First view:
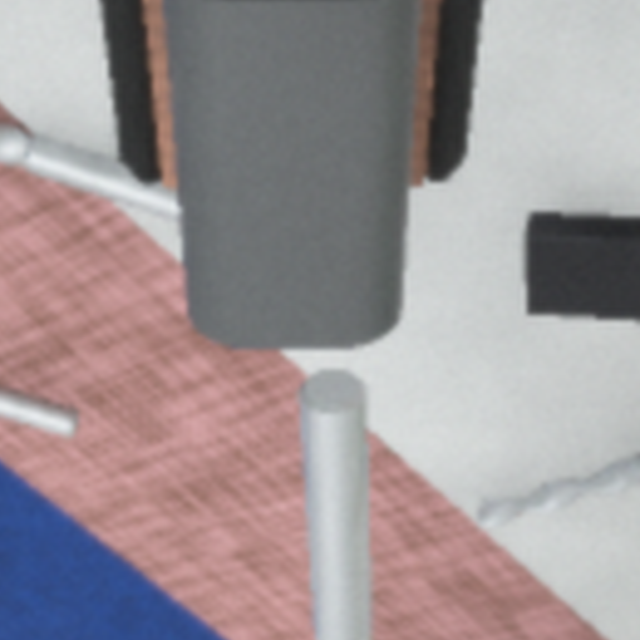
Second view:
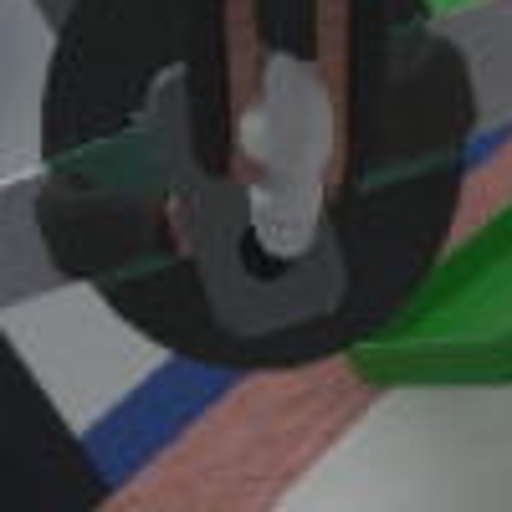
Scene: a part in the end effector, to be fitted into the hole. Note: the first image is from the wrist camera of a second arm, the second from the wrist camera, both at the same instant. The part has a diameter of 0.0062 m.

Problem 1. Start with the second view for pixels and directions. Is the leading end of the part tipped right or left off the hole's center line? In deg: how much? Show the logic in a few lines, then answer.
Leading end at (285, 225)
50 mm back along its center line: (286, 154)
If it were straight, that would be at (262, 192)
The difference has a component of 24.4 px right
At about 13.7 px/mm, that's 24.4 / 13.7 = 1.8 mm
Its rear end leans asin(1.8 / 50) = 2° that way, so its leading end points left
=> Left, 2 degrees
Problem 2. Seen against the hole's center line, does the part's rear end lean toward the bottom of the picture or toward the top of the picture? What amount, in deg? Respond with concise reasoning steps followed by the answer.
Leading end at (285, 225)
50 mm back along its center line: (286, 154)
If it were straight, that would be at (262, 192)
The difference has a component of 37.9 px toward the top of the picture
At about 15.07 px/mm, that's 37.9 / 15.07 = 2.5 mm
Its rear end leans asin(2.5 / 50) = 3° that way, so its leading end points toward the bottom of the picture
=> Up, 3 degrees
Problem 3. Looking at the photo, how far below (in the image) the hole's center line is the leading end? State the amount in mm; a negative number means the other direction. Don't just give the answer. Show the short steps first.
Leading end at (285, 225), hole at (267, 250)
Gap along the axis ≈ 18.5 mm
Pushed straight in, it lands at (291, 233)
Its miss has a component of 17.2 px toward the top of the picture
Scale that way ≈ 9.48 px/mm
Offset = 17.2 / 9.48 = 1.8 mm
=> -1.8
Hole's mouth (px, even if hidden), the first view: (295, 188)
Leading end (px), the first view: (332, 385)
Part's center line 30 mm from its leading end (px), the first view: (342, 623)
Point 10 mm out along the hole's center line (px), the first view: (296, 297)
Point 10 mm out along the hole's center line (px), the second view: (262, 247)
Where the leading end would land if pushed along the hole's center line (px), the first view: (335, 194)
